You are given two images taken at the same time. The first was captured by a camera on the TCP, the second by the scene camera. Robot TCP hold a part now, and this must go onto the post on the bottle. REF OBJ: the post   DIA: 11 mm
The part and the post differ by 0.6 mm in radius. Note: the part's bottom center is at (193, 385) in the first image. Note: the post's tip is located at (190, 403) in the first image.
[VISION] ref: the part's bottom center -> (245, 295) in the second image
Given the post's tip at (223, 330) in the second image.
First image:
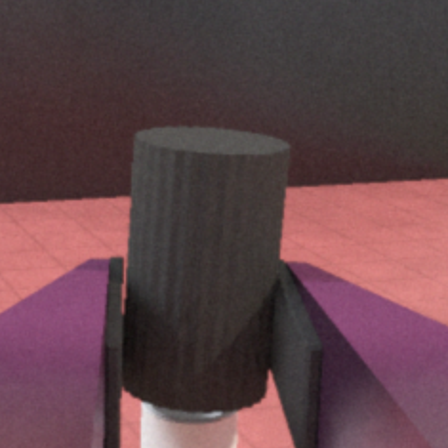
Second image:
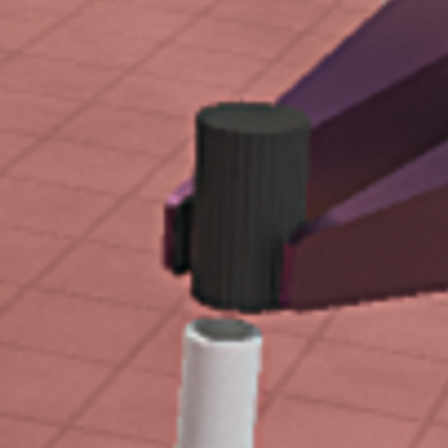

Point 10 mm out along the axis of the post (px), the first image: (192, 319)
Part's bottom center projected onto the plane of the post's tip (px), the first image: (191, 420)
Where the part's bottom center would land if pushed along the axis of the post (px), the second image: (243, 320)
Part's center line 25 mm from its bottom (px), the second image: (252, 130)

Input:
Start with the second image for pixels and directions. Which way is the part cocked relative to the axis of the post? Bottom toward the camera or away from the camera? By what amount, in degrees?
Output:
Toward, 1 deg

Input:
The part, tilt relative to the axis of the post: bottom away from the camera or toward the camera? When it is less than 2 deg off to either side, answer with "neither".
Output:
neither

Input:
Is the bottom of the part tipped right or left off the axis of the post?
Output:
Right

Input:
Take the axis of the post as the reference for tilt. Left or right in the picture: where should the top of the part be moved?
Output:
Right
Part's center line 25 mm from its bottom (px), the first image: (210, 159)
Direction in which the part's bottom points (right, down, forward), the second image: [-0.08, 0.94, 0.32]
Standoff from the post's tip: 4.1 mm
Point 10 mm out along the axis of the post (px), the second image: (228, 265)
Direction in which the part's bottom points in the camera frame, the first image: [-0.06, 0.97, 0.25]

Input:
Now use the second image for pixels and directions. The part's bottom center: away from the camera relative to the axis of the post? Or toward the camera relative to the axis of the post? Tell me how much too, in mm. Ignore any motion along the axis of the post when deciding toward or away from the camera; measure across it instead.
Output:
Away, 4.1 mm

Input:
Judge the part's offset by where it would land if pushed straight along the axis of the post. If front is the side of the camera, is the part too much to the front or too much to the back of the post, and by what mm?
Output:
Too much to the back, 4.1 mm.
